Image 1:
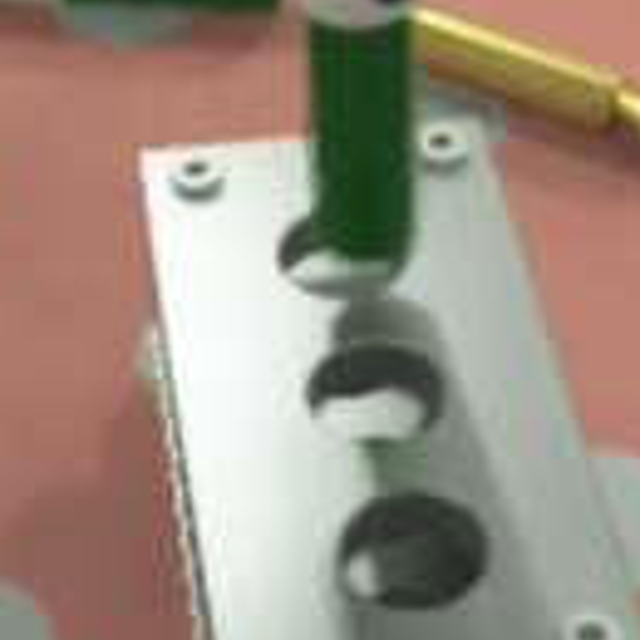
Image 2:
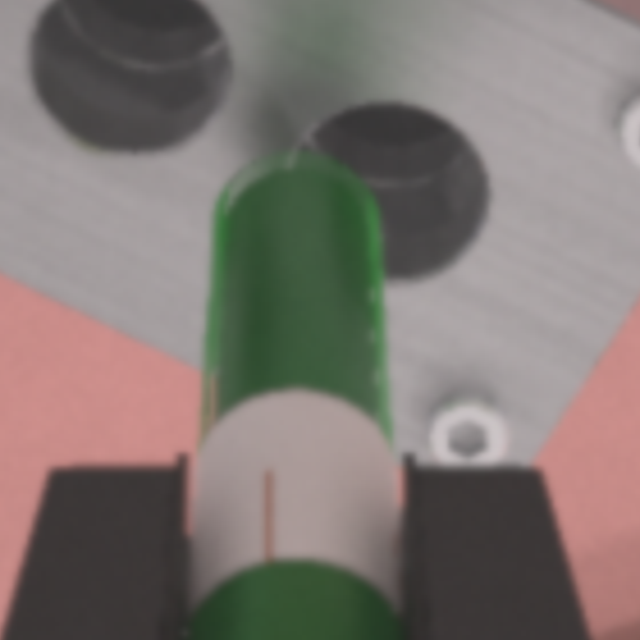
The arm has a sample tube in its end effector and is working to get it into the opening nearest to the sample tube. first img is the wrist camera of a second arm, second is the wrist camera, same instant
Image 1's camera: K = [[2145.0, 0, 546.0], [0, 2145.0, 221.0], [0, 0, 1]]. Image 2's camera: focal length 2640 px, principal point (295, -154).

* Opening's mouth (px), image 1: (342, 251)
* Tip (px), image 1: (366, 242)
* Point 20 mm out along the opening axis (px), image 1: (342, 99)
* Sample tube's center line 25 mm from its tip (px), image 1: (358, 32)
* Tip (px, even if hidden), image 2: (295, 219)
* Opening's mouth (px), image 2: (386, 194)
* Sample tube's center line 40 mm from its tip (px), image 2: (295, 601)
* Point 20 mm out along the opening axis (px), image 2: (377, 350)
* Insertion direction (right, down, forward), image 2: [0.06, -0.33, 0.94]
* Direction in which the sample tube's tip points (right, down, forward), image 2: [0.00, -0.34, 0.94]
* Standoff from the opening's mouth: 6.3 mm
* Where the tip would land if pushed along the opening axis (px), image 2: (301, 174)
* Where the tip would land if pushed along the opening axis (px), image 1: (366, 288)
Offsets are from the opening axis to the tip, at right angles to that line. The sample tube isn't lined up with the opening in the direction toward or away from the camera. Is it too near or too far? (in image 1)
Too near
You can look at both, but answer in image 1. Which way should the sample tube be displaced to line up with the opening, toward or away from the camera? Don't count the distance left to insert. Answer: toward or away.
away
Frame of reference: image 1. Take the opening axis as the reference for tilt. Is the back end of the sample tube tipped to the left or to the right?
left
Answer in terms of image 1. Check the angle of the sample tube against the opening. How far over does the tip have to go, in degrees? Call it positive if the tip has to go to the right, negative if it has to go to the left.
-2°
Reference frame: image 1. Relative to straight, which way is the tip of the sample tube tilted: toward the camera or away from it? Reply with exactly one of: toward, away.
toward
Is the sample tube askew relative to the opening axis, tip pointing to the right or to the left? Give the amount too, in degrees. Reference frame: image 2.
Left, 3°
